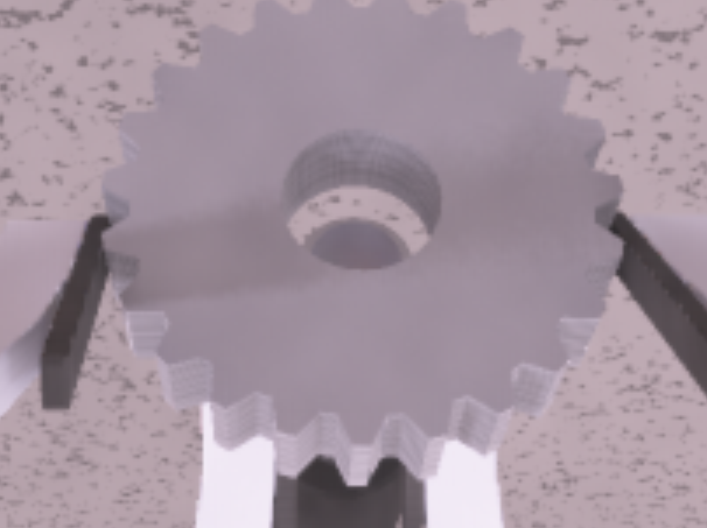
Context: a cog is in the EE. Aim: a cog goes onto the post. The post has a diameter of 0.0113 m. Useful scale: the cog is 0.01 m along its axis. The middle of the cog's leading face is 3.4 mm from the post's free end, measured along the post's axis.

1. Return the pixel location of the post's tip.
[355, 262]
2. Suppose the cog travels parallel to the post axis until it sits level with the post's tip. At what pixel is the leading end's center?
[354, 269]
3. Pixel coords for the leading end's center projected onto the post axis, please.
[357, 245]
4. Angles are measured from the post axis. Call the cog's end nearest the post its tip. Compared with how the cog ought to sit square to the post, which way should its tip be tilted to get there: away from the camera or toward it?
Toward it
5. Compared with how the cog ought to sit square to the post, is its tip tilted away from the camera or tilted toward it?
Away from the camera
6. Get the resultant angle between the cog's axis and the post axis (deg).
2°
